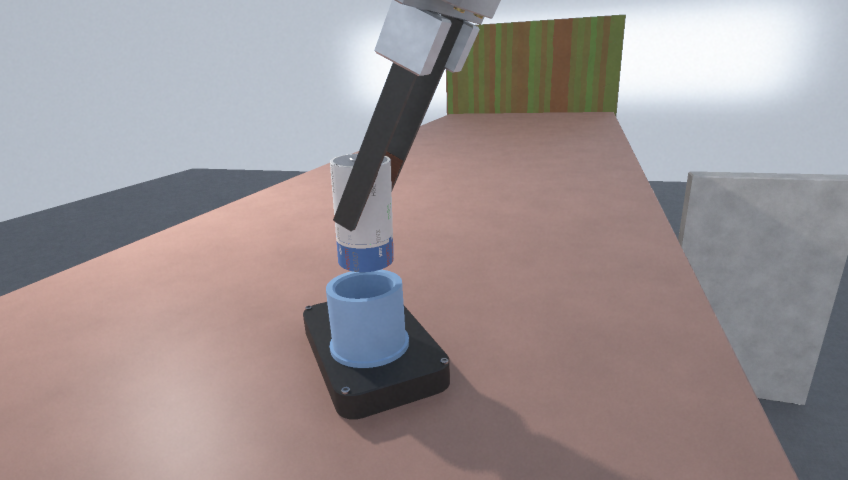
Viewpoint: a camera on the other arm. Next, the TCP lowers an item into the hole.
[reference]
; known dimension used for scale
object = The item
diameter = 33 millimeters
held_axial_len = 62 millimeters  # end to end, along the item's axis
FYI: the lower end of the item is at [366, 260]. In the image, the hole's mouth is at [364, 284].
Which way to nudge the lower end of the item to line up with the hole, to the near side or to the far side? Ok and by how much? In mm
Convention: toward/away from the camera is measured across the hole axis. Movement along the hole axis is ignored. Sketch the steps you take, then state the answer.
Tip at [366, 260], hole at [364, 284]
Gap along the axis ≈ 15.9 mm
Pushed straight in, it lands at [368, 284]
Its miss has a component of 0.5 px to the near side
Scale that way ≈ 0.69 px/mm
Offset = 0.5 / 0.69 = 0.7 mm
So: 0.7 mm to the far side

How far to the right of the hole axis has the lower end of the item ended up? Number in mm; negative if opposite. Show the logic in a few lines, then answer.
Tip at [366, 260], hole at [364, 284]
Gap along the axis ≈ 15.9 mm
Pushed straight in, it lands at [368, 284]
Its miss has a component of 4.1 px right
Scale that way ≈ 1.65 px/mm
Offset = 4.1 / 1.65 = 2.5 mm
So: 2.5
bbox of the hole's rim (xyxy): [334, 272, 393, 297]
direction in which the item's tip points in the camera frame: [0.00, 0.92, 0.39]
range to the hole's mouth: 29.3 cm
